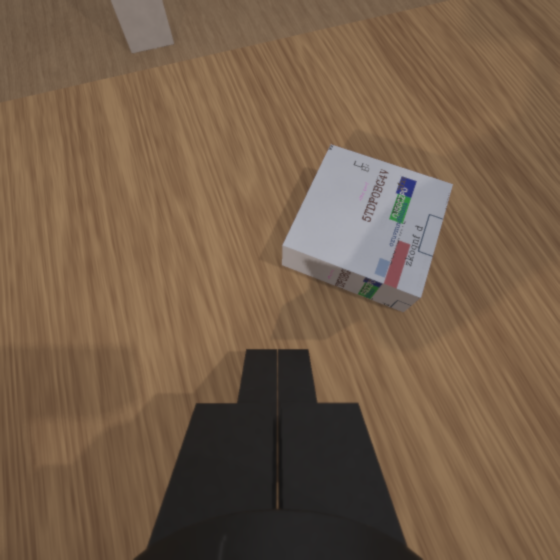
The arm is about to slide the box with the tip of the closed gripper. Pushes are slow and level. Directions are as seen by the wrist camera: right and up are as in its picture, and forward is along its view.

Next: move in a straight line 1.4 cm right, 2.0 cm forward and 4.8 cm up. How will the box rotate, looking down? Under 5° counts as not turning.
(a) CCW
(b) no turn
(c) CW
c
